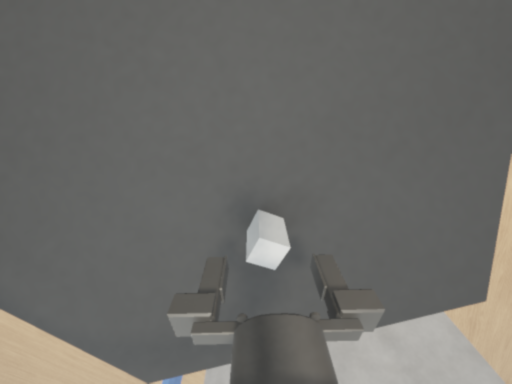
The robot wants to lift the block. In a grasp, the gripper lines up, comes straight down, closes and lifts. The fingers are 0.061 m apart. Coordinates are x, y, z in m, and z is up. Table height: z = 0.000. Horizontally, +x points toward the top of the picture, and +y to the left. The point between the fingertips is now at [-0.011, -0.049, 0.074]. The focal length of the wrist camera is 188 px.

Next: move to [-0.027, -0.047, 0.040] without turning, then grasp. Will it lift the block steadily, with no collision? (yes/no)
yes

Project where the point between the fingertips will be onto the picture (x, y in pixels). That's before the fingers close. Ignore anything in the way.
[264, 244]

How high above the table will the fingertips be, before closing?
0.040 m

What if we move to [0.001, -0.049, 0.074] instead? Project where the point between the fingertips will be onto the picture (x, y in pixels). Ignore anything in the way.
[270, 249]

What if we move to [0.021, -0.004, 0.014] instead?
[218, 186]
